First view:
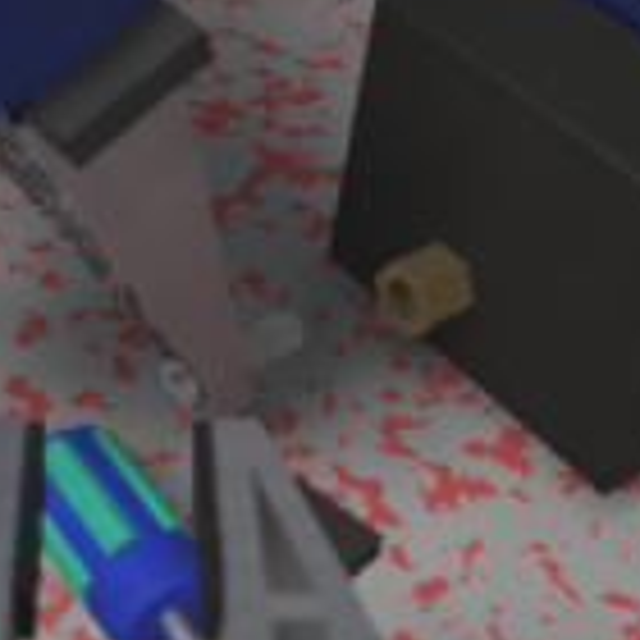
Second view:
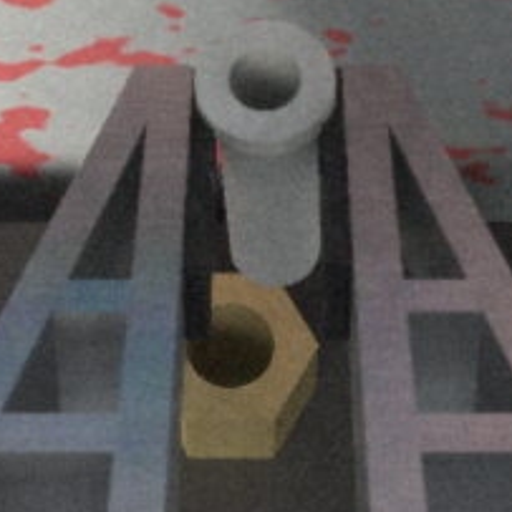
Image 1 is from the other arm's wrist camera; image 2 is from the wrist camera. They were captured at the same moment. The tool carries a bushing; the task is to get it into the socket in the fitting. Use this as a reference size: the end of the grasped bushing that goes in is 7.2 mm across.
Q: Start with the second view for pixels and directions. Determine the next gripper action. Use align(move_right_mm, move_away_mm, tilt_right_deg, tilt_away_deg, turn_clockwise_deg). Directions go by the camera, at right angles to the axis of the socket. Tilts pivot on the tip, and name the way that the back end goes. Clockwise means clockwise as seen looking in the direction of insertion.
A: align(-4.1, 0.2, 2, -3, 0)
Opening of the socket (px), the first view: (402, 299)
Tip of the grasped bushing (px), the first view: (292, 327)
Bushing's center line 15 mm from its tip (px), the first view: (230, 358)
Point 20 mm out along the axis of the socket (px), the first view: (325, 332)
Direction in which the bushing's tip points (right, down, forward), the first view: [0.81, -0.40, 0.43]
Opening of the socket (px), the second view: (230, 345)
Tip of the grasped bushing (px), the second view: (275, 245)
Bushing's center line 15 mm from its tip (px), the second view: (269, 160)
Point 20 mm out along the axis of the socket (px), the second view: (226, 266)
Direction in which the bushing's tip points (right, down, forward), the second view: [0.03, 0.52, 0.85]
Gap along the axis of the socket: 24.8 mm
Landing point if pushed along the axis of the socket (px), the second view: (274, 346)
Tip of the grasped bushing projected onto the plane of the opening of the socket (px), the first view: (388, 287)

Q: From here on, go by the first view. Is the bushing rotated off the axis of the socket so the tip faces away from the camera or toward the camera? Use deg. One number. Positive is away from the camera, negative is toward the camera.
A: -1

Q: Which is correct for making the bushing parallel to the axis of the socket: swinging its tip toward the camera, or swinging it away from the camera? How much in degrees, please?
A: 1° away
